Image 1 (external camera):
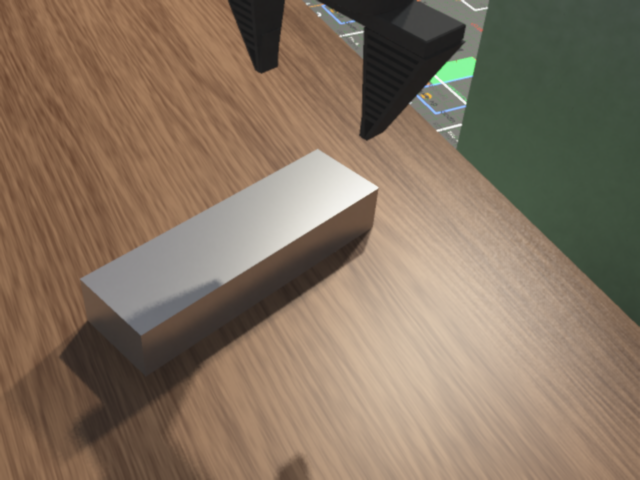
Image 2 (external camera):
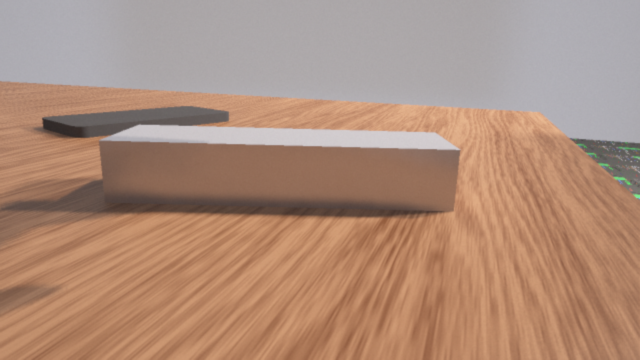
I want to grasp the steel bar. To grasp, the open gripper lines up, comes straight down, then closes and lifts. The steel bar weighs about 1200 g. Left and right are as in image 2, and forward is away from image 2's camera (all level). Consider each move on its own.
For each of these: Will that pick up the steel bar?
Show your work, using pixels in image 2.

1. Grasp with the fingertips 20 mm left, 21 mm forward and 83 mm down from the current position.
Open fingertips: [277, 178] and [291, 149]
Their height above the table: 14 mm
Way in: clear.
The fingers overlap it by 12 mm from their tips.
Width at the pads: 42 mm
Once gripped, the pads press on it head-on.
Weight: about 1200 g
Center of mass: [283, 164], 1 mm horizontally from the middle of where it's gripped
The pads can hold that.
Answer: Yes

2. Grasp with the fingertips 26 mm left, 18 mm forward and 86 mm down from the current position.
Open fingertips: [260, 187] and [278, 156]
Their height above the table: 11 mm
Way in: clear.
The fingers overlap it by 15 mm from their tips.
Width at the pads: 42 mm
Once gripped, the pads press on it head-on.
Weight: about 1200 g
Center of mass: [283, 164], 5 mm horizontally from the middle of where it's gripped
The pads can hold that.
Answer: Yes

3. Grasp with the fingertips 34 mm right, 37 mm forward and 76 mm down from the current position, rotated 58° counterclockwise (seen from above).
Open fingertips: [349, 137] and [459, 152]
Their height above the table: 20 mm
Way in: clear.
The fingers overlap it by 5 mm from their tips.
They meet a corner or a slope.
That's too steep for friction to hold.
Answer: No
